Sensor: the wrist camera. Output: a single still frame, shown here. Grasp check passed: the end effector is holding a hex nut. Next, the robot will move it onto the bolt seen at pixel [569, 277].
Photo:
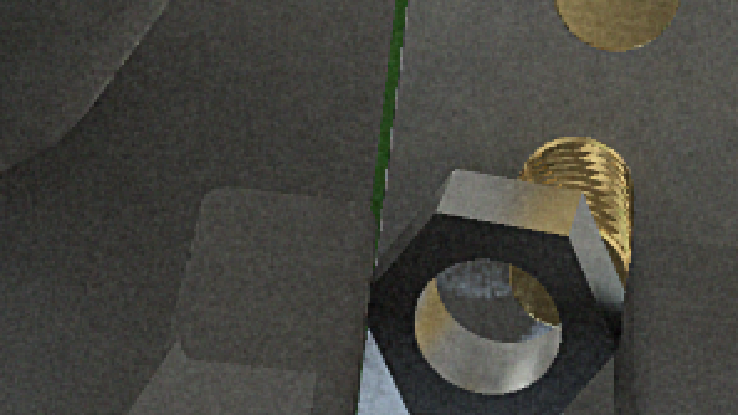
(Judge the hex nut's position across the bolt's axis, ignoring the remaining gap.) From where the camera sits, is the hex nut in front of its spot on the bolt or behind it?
in front

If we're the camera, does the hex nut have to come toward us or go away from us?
away from us

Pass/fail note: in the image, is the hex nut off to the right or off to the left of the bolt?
Off to the left

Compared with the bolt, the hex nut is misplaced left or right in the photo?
Left

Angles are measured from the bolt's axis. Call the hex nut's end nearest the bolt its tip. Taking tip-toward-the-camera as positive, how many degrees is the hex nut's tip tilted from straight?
-3.8 degrees

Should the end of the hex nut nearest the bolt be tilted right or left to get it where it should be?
left
